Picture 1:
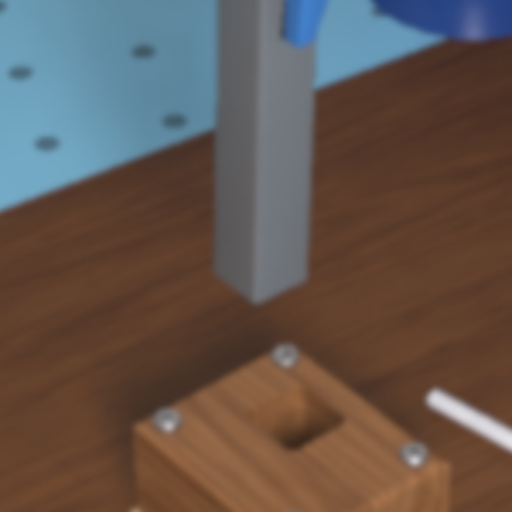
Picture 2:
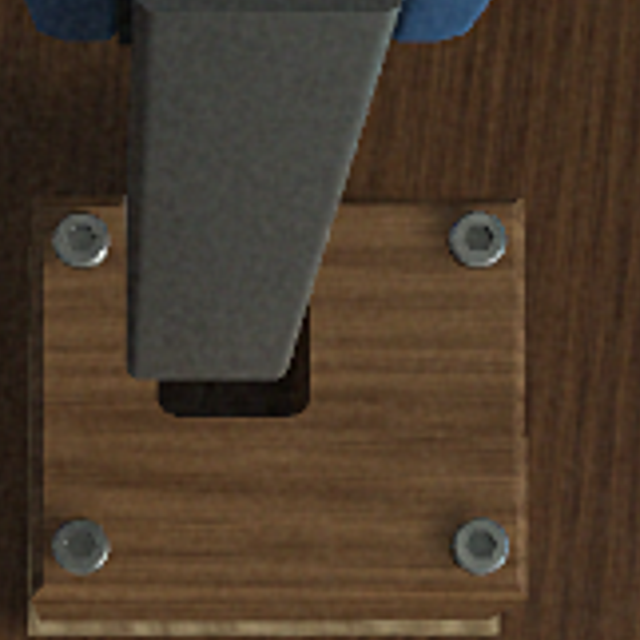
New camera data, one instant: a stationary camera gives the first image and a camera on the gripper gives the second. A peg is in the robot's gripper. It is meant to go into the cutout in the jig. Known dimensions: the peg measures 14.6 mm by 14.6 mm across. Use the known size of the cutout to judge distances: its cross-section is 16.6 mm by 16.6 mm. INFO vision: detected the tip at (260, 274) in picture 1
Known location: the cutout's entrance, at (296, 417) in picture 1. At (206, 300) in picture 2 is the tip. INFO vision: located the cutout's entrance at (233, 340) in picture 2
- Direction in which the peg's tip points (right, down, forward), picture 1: [-0.03, 0.78, 0.62]

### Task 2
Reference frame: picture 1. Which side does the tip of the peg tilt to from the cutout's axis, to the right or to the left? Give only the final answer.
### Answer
Left

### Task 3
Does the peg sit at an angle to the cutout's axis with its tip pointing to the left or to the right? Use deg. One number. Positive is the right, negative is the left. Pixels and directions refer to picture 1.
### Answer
-2
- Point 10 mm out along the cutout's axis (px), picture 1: (295, 382)
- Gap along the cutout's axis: 39.6 mm
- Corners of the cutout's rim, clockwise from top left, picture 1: (242, 415), (301, 382), (349, 420), (291, 453)
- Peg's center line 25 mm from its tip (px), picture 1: (262, 175)

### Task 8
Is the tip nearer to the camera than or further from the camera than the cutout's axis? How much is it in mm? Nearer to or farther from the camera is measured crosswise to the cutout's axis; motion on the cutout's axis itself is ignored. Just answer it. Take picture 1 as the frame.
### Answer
0.3 mm further
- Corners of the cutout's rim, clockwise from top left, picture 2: (157, 265), (309, 265), (310, 416), (157, 416)
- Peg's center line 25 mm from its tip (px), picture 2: (220, 206)
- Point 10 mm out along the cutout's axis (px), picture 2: (238, 319)
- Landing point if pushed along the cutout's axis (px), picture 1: (264, 417)

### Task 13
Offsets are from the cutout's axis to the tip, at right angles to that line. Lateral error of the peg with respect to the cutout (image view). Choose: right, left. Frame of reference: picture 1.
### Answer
Left

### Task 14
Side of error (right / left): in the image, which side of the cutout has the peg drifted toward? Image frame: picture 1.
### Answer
Left
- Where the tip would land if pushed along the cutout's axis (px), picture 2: (191, 388)

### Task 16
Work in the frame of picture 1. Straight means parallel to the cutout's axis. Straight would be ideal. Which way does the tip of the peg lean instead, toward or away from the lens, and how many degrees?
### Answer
Toward the lens, 2°

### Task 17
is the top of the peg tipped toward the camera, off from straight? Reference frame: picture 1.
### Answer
no

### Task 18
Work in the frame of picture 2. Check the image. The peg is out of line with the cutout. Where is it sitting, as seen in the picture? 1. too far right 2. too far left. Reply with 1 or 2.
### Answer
2

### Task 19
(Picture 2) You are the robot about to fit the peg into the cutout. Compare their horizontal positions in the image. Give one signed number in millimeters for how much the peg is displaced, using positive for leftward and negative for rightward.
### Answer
+4.6 mm
